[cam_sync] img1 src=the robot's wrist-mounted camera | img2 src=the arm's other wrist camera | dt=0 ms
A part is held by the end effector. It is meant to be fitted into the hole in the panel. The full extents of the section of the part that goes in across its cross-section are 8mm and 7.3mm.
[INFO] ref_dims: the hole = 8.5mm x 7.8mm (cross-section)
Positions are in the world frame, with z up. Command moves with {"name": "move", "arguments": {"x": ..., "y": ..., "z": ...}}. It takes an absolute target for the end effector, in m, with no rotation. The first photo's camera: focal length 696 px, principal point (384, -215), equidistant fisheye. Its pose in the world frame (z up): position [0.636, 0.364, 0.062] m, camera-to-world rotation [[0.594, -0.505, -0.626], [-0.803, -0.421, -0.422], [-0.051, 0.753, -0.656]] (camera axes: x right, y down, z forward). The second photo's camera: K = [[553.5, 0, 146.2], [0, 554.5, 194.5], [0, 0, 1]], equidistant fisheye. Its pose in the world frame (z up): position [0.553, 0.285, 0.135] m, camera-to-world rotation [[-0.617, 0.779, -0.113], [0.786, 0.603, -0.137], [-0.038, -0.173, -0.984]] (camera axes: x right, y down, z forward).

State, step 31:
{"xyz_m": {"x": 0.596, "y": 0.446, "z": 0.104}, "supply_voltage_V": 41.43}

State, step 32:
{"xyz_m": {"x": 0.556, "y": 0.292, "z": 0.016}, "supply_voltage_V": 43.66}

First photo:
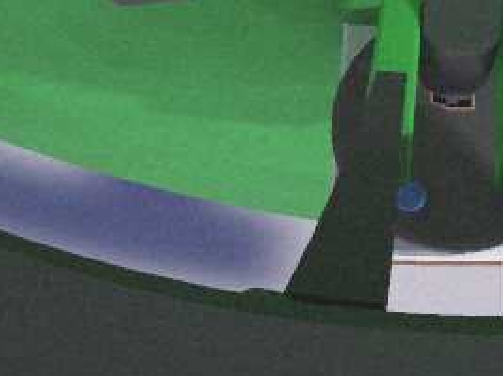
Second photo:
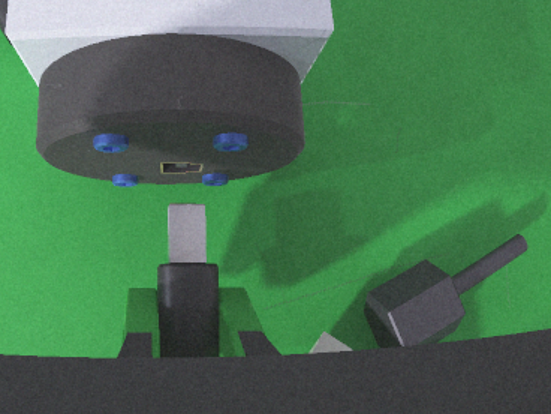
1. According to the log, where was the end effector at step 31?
{"x": 0.596, "y": 0.446, "z": 0.104}
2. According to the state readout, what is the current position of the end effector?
{"x": 0.556, "y": 0.292, "z": 0.016}
